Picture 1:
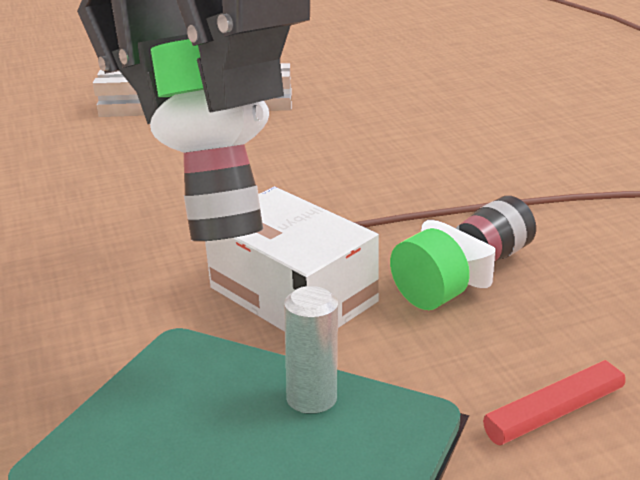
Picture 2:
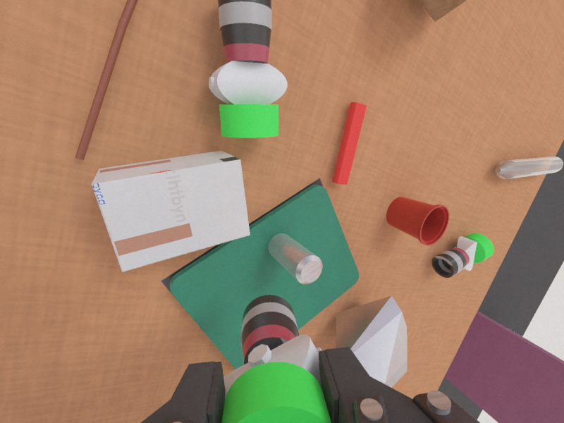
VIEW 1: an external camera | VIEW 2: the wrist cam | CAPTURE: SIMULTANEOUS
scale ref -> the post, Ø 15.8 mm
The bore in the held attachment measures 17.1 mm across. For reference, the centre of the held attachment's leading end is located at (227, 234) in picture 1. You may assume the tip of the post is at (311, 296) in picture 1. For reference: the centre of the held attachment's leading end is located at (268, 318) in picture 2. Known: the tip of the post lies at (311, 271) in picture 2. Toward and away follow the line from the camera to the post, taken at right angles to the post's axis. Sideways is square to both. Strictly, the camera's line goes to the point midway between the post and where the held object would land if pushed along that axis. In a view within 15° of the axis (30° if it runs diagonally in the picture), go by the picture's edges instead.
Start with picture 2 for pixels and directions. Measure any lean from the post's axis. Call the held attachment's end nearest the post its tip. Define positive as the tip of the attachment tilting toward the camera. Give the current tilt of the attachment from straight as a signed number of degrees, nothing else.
-17.4
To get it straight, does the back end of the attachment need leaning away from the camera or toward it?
Away from the camera
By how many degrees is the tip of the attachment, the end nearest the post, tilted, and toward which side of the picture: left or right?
12.7° to the right
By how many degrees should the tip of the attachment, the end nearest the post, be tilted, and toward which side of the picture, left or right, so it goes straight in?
12.7° to the left
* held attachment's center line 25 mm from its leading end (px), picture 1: (214, 152)
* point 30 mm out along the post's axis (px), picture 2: (350, 304)
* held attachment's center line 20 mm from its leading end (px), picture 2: (270, 349)
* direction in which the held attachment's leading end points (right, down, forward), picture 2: [-0.09, -0.17, 0.98]
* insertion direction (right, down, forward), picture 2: [-0.43, -0.25, 0.87]
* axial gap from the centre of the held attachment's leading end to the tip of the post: 12 mm
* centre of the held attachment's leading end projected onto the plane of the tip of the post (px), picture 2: (258, 303)
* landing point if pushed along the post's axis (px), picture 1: (229, 269)
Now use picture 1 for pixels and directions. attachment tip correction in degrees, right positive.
-6.7
